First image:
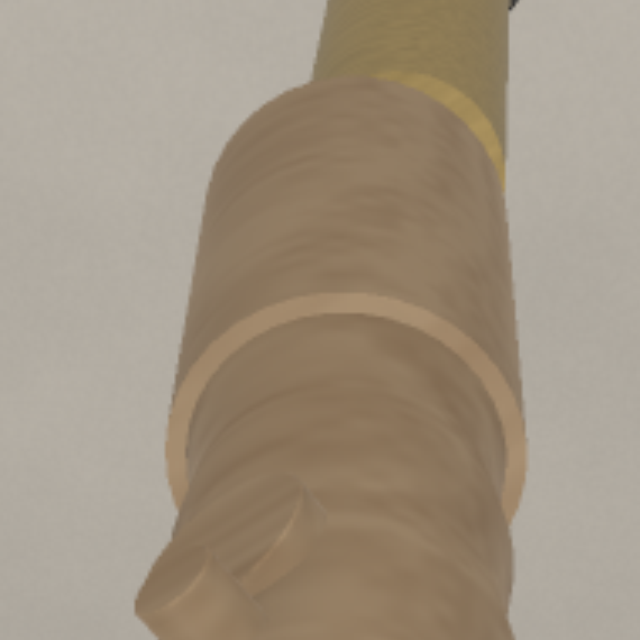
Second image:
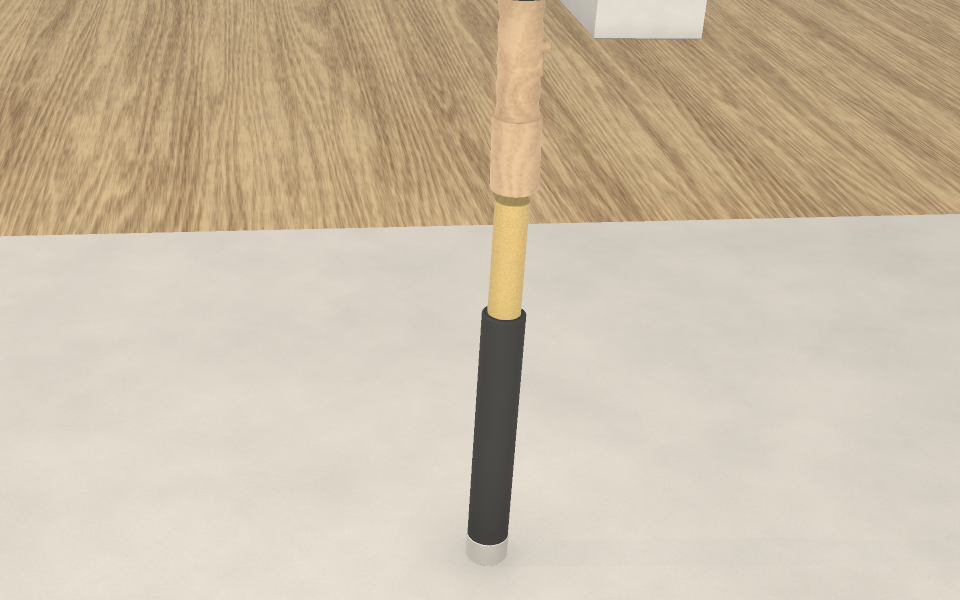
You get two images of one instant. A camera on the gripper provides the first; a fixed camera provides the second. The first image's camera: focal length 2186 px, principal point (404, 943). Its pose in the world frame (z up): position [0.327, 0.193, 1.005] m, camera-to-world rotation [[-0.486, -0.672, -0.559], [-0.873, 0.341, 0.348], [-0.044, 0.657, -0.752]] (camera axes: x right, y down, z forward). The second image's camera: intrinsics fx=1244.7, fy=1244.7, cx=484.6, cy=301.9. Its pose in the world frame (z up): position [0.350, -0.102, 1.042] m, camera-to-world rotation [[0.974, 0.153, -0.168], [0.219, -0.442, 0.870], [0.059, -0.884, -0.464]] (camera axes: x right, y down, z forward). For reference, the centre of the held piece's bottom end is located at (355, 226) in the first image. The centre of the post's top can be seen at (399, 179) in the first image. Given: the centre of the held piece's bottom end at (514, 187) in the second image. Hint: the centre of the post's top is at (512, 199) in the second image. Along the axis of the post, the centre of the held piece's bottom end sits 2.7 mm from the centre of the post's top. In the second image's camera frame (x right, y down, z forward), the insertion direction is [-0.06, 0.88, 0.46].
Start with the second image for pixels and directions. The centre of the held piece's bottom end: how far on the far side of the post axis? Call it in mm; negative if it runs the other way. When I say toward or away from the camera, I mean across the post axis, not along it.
2.2
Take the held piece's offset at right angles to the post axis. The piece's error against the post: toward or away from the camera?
Away
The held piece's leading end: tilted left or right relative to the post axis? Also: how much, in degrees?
right, 2 deg
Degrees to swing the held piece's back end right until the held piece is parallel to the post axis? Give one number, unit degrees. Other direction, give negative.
2
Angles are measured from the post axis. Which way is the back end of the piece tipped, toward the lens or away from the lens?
Toward the lens
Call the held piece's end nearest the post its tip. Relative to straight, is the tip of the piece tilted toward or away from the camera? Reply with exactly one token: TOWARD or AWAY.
AWAY
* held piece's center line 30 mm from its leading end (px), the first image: (341, 575)
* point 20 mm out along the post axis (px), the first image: (376, 377)
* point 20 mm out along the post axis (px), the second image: (517, 132)
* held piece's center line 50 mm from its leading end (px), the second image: (521, 13)
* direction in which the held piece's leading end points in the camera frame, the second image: [-0.03, 0.87, 0.49]
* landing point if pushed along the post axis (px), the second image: (513, 196)
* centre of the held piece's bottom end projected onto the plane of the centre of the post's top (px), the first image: (359, 203)
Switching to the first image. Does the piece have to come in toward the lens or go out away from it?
in
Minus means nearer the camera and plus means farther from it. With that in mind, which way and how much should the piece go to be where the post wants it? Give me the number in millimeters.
-1.4 mm
